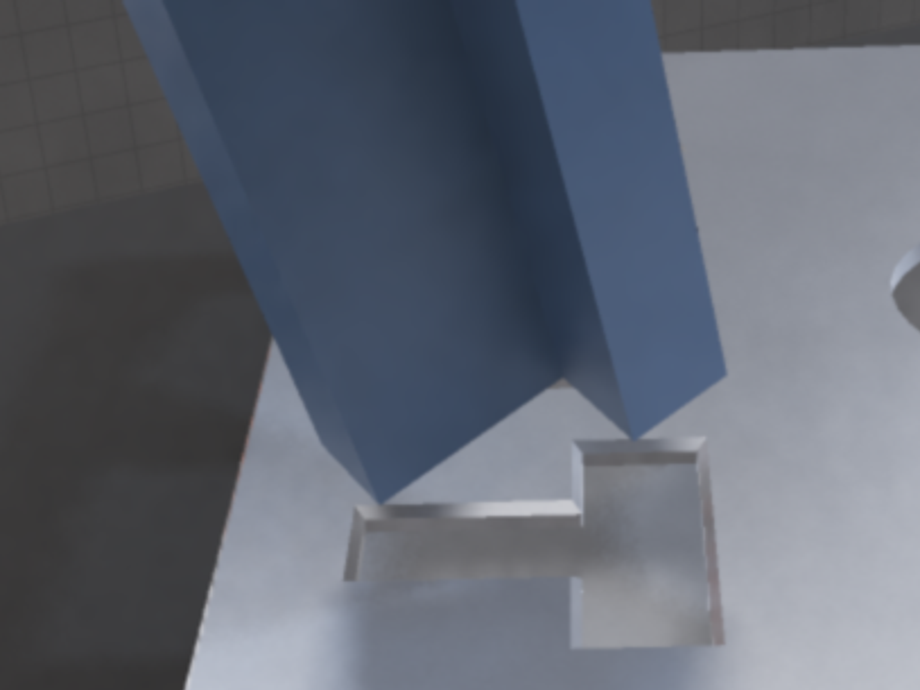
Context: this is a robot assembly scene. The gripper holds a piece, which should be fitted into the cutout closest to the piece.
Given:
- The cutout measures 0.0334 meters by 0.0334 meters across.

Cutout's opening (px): (531, 538)
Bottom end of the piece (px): (491, 387)
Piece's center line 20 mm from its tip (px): (442, 241)
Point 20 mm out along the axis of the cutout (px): (521, 357)
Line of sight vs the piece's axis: 43°
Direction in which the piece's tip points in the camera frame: [0.20, 0.59, 0.78]
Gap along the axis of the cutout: 12.2 mm
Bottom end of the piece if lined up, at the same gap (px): (525, 429)
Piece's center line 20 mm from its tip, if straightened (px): (479, 197)
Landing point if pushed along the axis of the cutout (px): (498, 493)
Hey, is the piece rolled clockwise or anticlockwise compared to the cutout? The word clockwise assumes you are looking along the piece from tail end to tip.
Anticlockwise
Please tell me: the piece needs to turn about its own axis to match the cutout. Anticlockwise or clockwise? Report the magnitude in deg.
Clockwise, 35°
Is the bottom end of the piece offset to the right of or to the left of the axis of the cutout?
Left
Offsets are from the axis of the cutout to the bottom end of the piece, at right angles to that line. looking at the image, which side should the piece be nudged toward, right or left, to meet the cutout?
right
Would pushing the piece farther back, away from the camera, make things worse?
Yes
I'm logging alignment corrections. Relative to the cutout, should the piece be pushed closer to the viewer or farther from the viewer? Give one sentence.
It should be pushed closer to the viewer.
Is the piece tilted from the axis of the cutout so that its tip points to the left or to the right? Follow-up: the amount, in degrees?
Right, 10°
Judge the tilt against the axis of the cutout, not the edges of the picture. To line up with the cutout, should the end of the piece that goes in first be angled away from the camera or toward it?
toward
